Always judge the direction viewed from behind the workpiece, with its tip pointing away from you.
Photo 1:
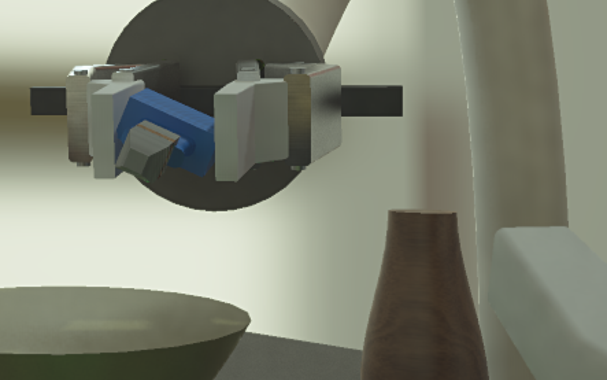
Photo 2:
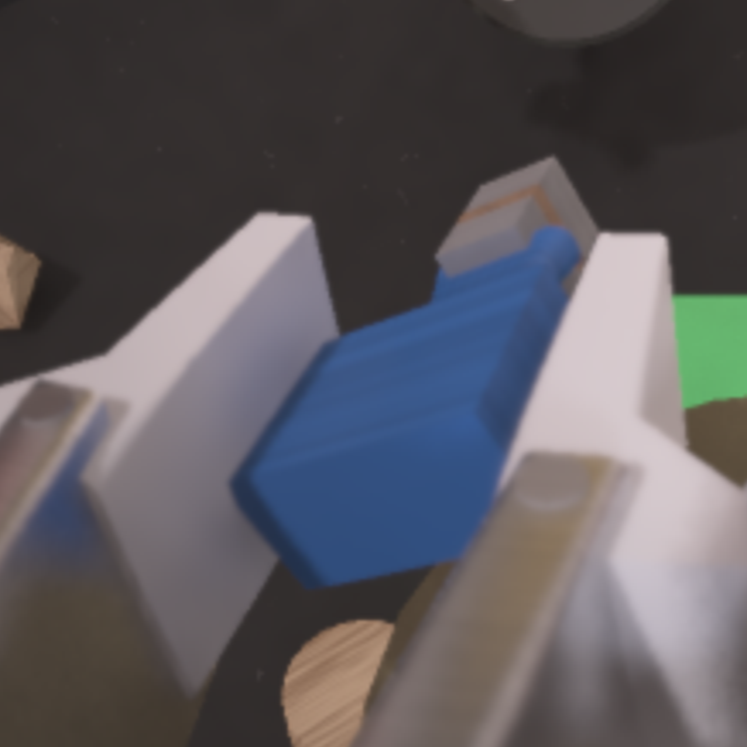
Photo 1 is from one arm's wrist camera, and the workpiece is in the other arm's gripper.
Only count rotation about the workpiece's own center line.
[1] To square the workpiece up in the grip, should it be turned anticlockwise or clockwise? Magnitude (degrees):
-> clockwise, 24 deg
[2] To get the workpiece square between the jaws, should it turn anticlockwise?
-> no
